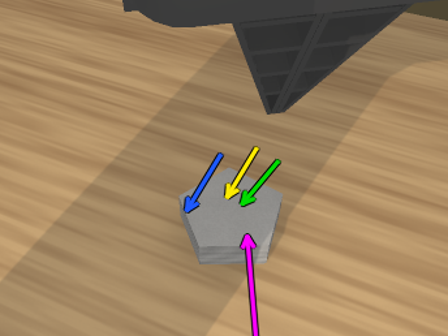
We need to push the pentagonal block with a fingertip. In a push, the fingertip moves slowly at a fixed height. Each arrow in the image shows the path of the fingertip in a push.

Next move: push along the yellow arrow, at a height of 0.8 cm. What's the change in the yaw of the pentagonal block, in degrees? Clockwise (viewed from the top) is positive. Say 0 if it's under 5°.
-19
